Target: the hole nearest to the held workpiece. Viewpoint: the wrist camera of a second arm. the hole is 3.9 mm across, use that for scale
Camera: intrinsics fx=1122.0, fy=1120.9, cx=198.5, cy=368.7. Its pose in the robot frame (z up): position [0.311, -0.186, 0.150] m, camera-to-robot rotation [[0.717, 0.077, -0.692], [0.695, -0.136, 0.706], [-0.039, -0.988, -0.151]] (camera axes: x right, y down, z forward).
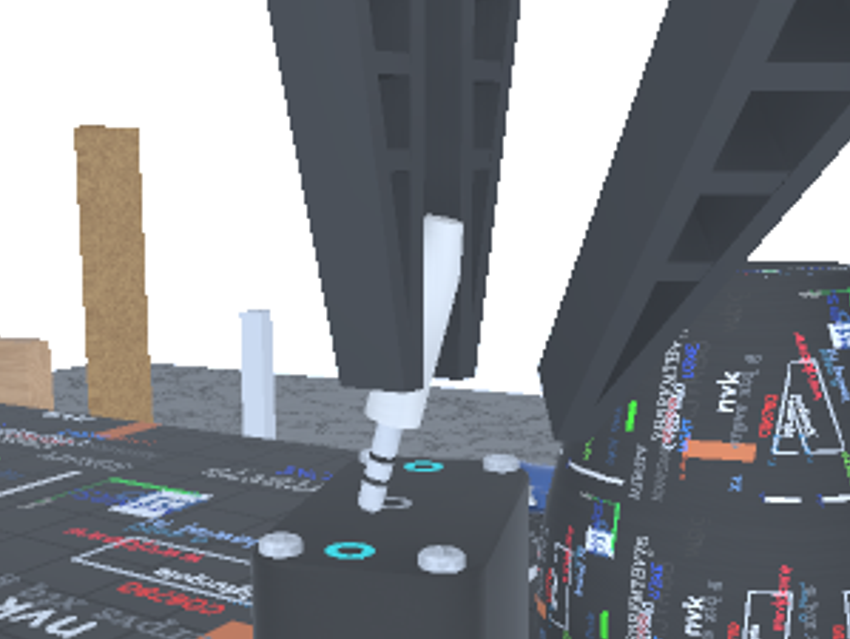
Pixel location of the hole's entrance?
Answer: [349, 550]
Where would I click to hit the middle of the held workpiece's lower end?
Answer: [368, 508]
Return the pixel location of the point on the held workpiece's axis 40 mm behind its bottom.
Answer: [439, 236]
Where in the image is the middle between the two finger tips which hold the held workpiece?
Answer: [408, 381]
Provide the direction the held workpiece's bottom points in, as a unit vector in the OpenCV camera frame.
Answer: [-0.19, 0.93, 0.31]
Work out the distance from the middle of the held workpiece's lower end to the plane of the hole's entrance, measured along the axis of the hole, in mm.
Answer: 6.3 mm
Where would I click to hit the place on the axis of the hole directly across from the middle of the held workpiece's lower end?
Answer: [348, 508]
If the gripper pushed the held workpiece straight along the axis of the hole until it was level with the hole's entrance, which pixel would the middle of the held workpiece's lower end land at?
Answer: [369, 551]
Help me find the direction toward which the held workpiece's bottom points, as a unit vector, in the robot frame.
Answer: [-0.28, -0.04, -0.96]
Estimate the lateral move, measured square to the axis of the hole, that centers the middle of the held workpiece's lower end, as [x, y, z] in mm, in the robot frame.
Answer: [-2.3, -1.6, 0.0]
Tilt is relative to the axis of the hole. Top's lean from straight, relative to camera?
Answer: 8° toward the camera.
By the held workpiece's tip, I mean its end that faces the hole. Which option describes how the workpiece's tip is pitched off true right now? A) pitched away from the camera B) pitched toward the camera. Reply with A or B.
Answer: A
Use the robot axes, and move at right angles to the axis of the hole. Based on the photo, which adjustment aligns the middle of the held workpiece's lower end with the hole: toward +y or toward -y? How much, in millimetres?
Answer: -y, 1.6 mm
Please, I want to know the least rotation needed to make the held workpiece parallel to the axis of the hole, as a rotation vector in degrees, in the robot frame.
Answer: [2, -16, 0]
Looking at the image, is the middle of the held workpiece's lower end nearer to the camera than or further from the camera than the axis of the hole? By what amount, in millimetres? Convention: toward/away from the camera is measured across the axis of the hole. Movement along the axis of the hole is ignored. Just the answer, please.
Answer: nearer, 0.1 mm
